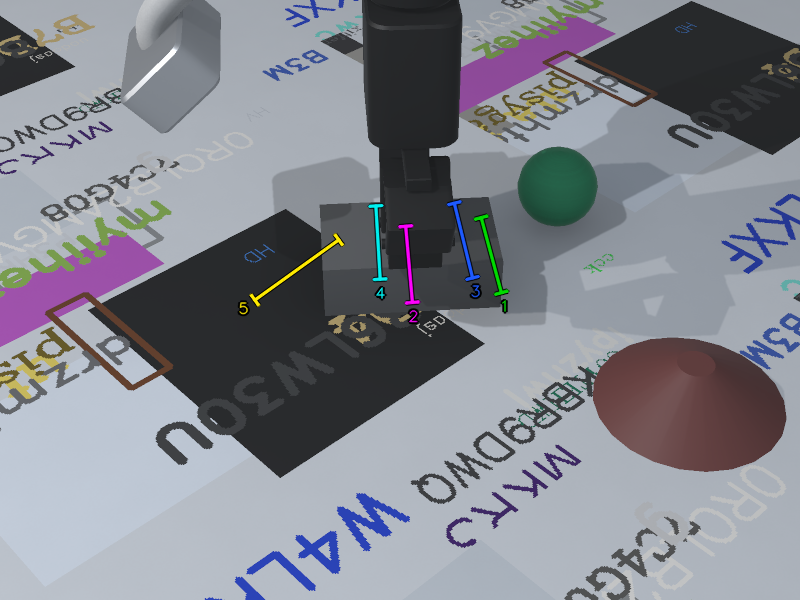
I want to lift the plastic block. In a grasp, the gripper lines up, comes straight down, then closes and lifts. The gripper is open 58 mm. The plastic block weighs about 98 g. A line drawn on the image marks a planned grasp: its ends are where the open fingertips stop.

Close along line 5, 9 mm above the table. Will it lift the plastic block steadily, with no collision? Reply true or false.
false
